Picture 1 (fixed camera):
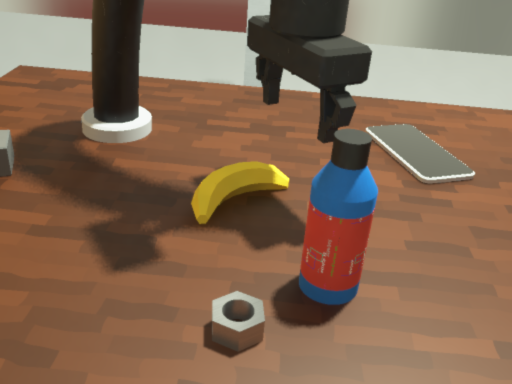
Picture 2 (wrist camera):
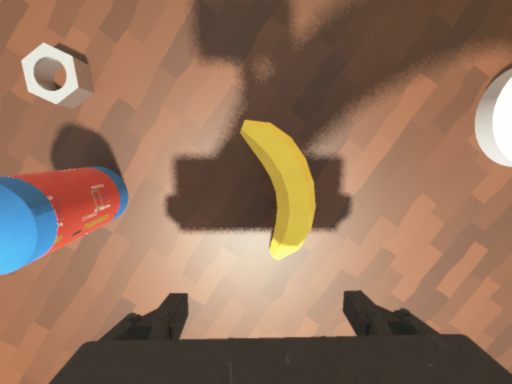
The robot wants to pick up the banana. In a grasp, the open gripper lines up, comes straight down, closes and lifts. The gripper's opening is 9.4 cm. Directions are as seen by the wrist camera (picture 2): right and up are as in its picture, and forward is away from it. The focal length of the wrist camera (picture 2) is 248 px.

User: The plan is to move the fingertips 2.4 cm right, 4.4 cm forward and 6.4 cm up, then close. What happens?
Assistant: The fingers miss it, and close on air.

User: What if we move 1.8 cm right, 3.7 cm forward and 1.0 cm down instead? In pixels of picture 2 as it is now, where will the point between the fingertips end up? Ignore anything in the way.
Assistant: [287, 293]

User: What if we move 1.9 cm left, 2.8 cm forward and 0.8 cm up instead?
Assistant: [239, 272]
